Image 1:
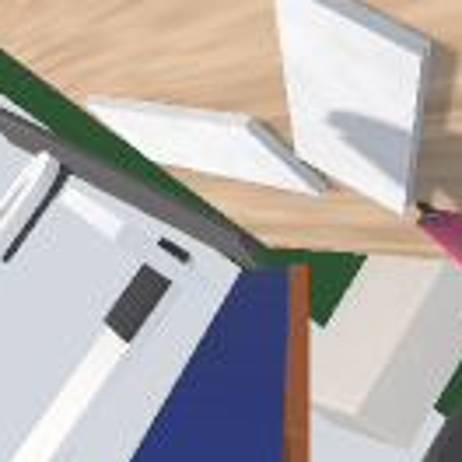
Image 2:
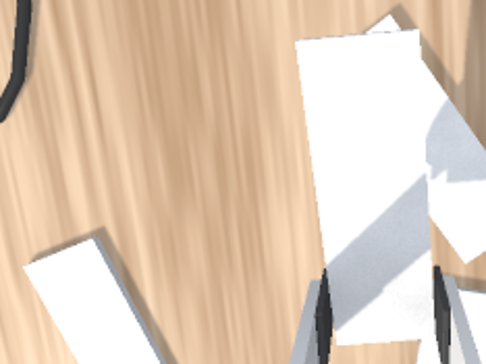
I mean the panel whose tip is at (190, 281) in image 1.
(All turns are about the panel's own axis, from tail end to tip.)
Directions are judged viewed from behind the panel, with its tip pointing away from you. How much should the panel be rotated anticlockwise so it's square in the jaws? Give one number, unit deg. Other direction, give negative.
0.0
